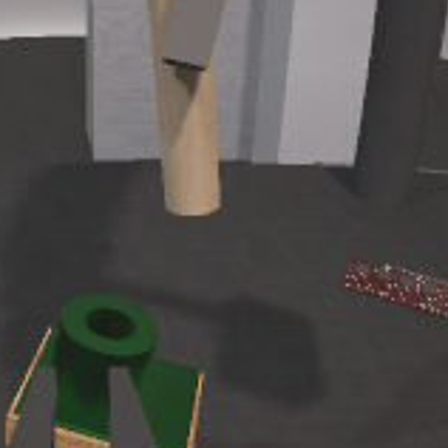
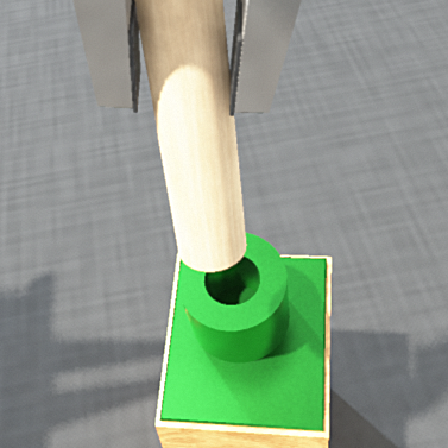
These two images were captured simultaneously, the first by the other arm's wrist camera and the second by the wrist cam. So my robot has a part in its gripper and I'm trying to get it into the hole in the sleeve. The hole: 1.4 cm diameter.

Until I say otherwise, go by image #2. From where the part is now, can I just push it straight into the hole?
Not yet. Tilt the part's back end 4° to the left and 17° toward the viewer, pivoting on its tip. Shift the part 2.6 mm to the right and 11.7 mm away from the viewer. Then slide it straight in.
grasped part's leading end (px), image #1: (192, 204)
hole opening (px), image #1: (110, 323)
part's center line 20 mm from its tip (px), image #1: (187, 125)
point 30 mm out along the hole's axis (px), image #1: (135, 226)
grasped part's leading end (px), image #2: (212, 247)
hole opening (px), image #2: (232, 279)
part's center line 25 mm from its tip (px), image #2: (198, 142)
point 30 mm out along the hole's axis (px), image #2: (219, 218)
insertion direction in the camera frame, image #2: [0.12, 0.51, 0.85]
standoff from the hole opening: 39.6 mm
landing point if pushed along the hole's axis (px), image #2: (231, 324)
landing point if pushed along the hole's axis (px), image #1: (153, 334)
